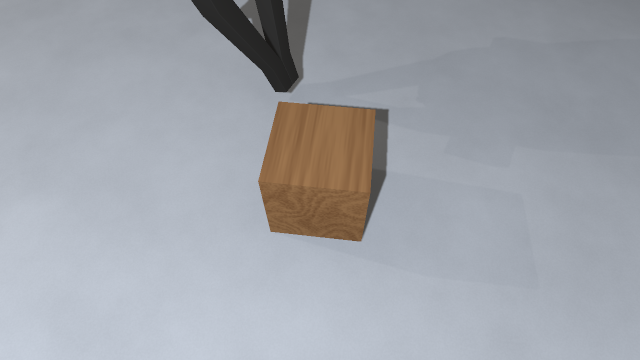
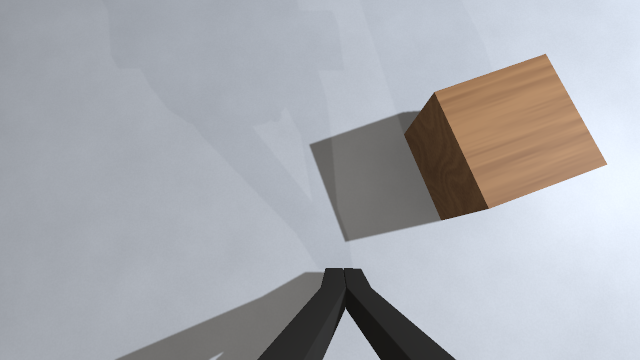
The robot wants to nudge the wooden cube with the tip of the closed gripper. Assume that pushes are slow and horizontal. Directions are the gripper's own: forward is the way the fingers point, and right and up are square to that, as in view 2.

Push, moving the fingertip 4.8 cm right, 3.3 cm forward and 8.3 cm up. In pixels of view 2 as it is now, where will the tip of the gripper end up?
(439, 89)

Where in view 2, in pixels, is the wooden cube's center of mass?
(487, 146)

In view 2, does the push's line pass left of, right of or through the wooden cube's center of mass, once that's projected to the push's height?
Left of it

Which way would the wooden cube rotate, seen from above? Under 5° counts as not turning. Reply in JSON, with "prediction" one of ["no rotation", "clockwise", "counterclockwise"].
{"prediction": "clockwise"}
